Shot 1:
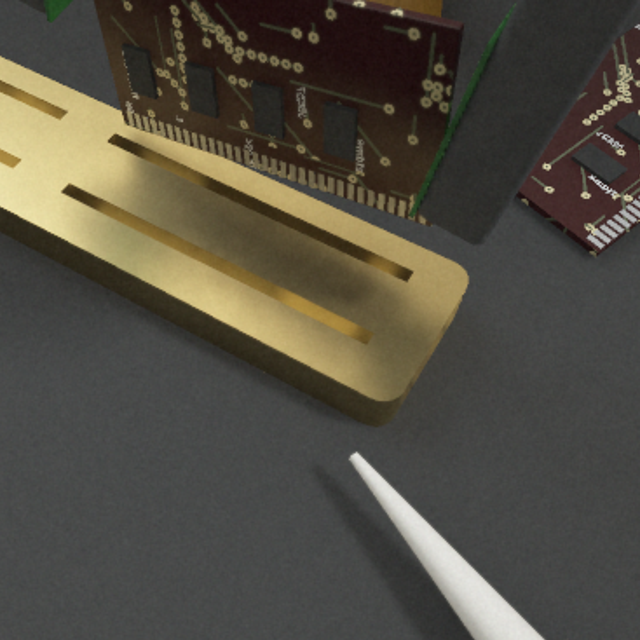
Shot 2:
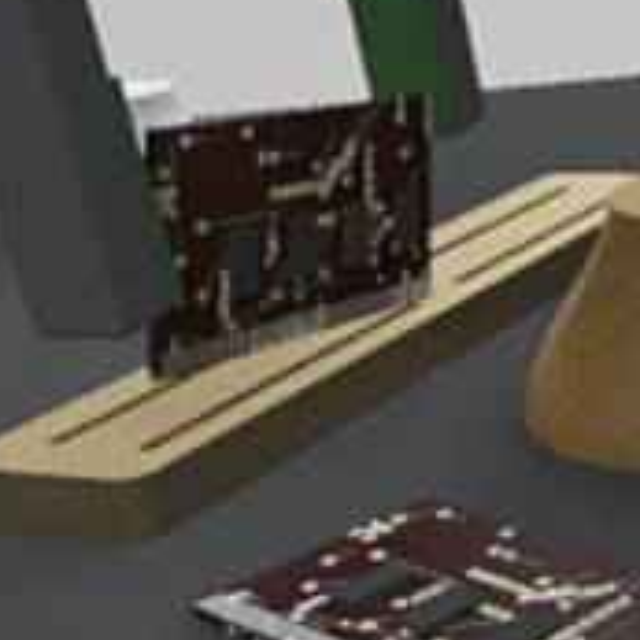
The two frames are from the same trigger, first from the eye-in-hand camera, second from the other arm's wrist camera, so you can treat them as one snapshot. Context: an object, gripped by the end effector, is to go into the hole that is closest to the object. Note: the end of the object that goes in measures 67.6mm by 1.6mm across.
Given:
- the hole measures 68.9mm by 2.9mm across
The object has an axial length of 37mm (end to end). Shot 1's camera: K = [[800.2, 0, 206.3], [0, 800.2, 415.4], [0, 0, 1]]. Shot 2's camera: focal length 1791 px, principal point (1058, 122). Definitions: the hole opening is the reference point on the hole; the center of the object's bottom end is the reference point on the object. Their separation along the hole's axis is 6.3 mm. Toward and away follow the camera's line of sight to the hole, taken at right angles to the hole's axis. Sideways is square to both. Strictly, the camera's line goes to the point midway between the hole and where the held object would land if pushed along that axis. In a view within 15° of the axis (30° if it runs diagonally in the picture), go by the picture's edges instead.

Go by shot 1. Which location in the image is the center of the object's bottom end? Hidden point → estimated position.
(267, 169)

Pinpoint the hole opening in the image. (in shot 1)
(251, 203)

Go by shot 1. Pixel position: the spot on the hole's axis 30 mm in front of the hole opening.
(253, 77)

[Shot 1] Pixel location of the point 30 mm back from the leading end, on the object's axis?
(255, 21)

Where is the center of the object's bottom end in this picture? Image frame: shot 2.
(305, 335)

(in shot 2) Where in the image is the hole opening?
(295, 368)

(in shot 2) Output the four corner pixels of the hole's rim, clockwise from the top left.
(134, 449), (410, 302), (424, 303), (150, 451)

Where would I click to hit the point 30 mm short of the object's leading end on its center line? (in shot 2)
(304, 153)

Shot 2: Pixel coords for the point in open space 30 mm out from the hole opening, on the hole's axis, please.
(271, 192)

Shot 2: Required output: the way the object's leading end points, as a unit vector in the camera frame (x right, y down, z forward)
[-0.04, 0.99, 0.10]

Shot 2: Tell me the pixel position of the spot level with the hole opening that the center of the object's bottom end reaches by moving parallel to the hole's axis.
(310, 372)

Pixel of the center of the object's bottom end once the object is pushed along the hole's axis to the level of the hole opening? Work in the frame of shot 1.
(266, 192)

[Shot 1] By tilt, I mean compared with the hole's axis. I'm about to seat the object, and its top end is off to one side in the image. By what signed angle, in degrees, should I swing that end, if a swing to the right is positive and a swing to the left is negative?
5°

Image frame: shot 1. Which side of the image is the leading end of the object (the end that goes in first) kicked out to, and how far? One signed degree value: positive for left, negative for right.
-5°

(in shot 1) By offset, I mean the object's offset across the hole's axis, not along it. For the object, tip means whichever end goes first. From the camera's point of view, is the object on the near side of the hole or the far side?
The far side.

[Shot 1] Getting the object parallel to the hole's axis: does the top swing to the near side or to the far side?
Near side

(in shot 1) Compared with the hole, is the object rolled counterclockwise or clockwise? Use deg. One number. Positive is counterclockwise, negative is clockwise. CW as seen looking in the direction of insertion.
0

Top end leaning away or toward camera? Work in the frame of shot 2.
away

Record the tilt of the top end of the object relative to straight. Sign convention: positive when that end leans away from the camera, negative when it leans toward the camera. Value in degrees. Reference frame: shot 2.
4°
